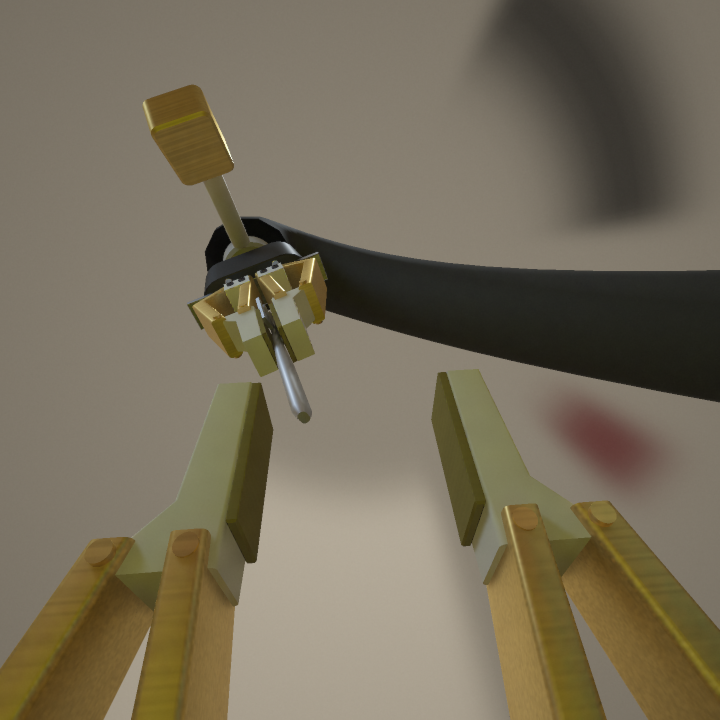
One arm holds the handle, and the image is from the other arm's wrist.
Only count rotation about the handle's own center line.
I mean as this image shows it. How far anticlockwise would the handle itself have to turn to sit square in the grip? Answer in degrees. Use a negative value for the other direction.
-14
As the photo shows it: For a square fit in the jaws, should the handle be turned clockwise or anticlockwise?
clockwise
